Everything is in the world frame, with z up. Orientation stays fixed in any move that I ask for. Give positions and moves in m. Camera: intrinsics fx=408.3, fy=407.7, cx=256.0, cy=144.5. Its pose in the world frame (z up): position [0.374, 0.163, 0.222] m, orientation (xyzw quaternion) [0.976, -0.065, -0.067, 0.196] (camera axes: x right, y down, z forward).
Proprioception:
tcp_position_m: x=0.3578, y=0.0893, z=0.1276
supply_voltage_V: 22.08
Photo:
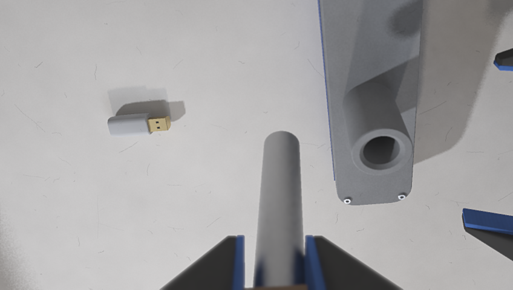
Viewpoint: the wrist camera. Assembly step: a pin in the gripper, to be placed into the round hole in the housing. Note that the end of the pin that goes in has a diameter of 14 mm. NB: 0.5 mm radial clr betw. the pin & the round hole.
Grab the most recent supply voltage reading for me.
22.08 V

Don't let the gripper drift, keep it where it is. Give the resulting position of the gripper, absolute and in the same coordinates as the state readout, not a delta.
x=0.3578, y=0.0893, z=0.1276
